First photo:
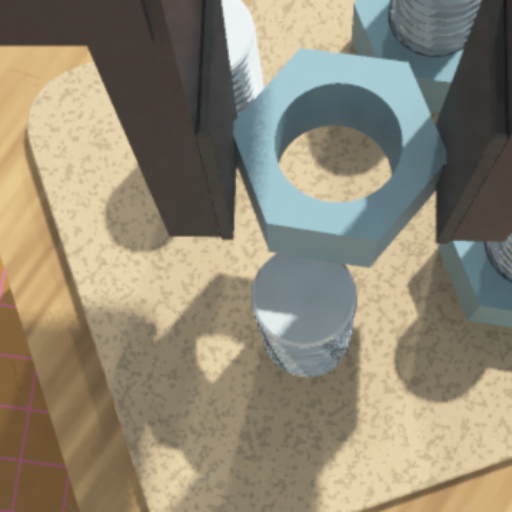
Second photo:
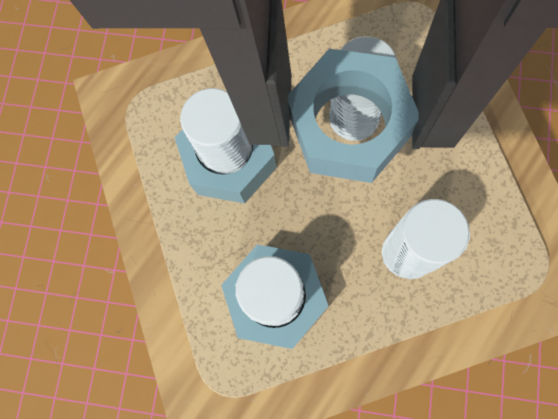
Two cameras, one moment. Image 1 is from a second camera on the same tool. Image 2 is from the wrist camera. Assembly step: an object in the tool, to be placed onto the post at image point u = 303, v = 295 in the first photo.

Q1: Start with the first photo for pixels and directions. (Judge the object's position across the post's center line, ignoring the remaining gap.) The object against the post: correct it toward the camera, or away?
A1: toward the camera
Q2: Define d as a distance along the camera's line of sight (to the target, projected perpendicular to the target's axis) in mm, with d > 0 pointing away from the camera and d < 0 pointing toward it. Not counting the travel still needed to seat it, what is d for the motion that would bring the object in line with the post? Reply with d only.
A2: -13.1
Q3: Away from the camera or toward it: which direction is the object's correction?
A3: Toward the camera.
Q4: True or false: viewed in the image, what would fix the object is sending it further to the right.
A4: False
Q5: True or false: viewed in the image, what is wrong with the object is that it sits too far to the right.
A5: True
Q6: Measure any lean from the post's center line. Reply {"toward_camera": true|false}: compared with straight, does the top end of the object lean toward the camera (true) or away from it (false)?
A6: {"toward_camera": false}
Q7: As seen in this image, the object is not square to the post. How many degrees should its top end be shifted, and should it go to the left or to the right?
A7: 1.8 degrees, to the left
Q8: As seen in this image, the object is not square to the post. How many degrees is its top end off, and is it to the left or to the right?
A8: 1.8 degrees, to the right
